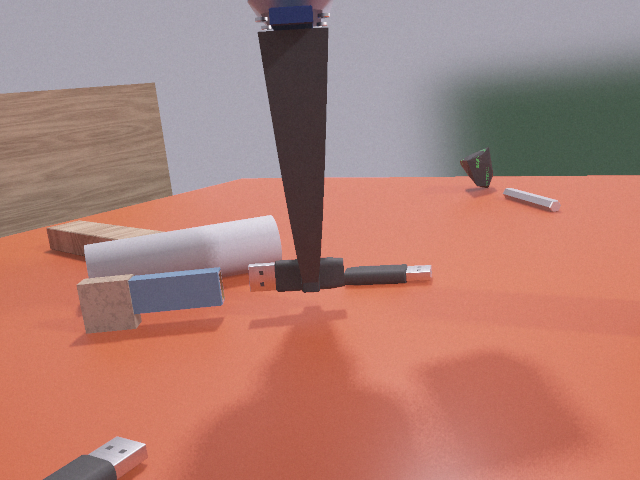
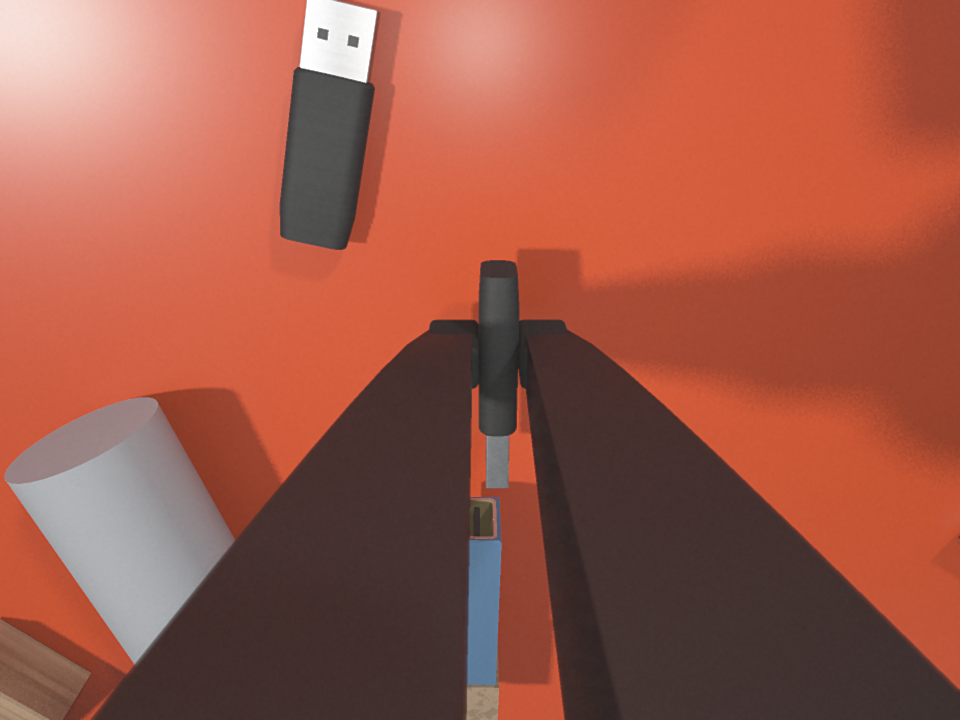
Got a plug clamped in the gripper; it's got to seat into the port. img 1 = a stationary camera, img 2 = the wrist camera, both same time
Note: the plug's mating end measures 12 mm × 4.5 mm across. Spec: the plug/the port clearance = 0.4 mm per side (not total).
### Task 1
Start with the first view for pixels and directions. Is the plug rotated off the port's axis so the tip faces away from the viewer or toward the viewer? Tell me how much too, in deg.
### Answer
Toward, 2 degrees

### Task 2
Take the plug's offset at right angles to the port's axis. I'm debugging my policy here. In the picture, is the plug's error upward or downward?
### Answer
Upward

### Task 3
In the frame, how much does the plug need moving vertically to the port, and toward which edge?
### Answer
2.4 mm, toward the bottom edge

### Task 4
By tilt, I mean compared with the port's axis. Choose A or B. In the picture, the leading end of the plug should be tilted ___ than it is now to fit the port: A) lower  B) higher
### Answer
A

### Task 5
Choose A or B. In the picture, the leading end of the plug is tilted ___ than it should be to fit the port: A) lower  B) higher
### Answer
B

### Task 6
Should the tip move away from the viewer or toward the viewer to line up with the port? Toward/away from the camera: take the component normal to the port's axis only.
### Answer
Away

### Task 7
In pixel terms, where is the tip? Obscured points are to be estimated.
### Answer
(249, 278)

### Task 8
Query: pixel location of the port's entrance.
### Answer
(221, 286)

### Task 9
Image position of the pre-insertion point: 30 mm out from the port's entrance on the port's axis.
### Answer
(286, 279)

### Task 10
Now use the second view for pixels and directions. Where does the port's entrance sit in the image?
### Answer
(481, 517)

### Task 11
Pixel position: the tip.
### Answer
(496, 473)

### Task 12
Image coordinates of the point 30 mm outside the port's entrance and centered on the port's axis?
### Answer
(484, 393)

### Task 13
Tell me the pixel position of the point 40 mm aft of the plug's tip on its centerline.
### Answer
(498, 282)

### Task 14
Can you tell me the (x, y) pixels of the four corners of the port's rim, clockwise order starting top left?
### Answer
(469, 499), (492, 500), (493, 536), (468, 536)

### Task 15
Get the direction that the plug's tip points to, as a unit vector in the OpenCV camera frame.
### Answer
[0.00, 0.93, 0.37]

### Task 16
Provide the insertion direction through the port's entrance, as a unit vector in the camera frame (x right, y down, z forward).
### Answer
[-0.02, 0.91, 0.41]

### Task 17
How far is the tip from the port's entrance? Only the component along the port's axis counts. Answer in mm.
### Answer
13.6 mm

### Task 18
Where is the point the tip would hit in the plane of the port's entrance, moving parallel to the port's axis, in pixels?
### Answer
(494, 527)

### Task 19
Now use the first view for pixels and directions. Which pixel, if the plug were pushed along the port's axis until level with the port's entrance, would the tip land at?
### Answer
(219, 281)

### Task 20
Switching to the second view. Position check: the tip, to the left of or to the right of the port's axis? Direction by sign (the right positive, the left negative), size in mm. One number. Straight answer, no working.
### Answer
2.9

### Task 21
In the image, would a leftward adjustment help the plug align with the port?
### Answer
Yes
